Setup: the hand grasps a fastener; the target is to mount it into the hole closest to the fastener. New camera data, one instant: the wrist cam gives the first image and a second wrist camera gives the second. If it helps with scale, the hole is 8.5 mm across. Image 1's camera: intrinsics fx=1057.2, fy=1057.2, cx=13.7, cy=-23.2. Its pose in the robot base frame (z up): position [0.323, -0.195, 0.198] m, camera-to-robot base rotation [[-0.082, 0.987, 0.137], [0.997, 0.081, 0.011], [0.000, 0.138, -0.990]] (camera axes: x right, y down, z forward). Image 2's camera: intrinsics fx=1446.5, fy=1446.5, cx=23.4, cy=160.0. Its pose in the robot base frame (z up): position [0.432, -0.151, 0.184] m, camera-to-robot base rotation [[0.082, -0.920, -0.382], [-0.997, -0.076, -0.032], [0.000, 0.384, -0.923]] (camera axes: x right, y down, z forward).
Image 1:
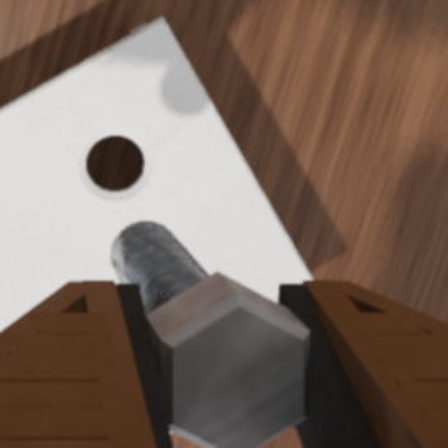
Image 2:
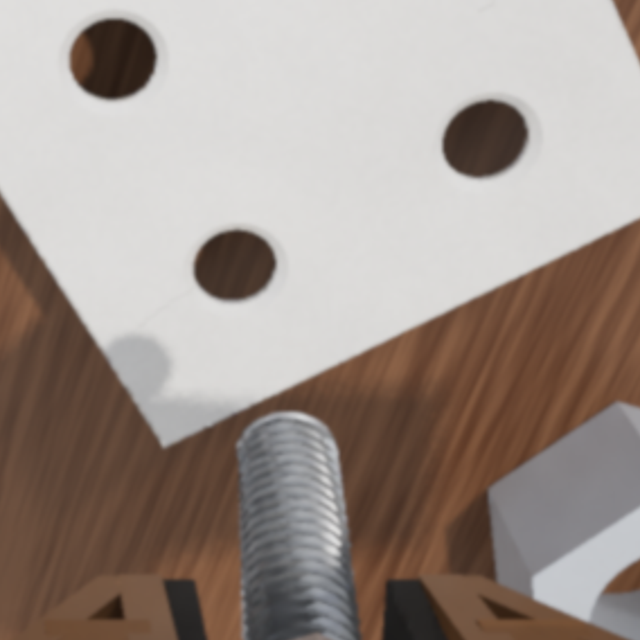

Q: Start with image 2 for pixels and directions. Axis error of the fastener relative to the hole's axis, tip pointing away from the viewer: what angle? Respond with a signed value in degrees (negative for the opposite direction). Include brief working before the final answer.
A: If it were straight, the fastener would be seen about 35° from end-on
It's seen about 38° from end-on
Its rear end leans 38 - 35 = 3° away from the viewer, so its tip points toward the viewer
Final answer: -3
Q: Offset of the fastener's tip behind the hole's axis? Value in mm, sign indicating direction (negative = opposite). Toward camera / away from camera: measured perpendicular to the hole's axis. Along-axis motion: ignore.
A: 0.0
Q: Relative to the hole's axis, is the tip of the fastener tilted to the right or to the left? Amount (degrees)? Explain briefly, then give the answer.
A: Tip at (287, 449)
10 mm back along its center line: (293, 534)
If it were straight, that would be at (310, 526)
The difference has a component of 18.0 px to the left
At about 13.69 px/mm, that's 18.0 / 13.69 = 1.3 mm
Its rear end leans asin(1.3 / 10) = 7° that way, so its tip points to the right
Final answer: 7° right
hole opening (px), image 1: (115, 165)
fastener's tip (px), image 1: (143, 253)
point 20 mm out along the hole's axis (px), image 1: (131, 217)
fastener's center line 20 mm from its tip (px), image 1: (194, 322)
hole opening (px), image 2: (235, 270)
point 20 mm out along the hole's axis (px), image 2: (266, 375)
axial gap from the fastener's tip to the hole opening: 31.3 mm
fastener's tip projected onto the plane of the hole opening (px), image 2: (234, 271)
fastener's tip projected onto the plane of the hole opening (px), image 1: (116, 165)
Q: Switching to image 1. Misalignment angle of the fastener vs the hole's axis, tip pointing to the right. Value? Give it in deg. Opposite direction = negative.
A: -8
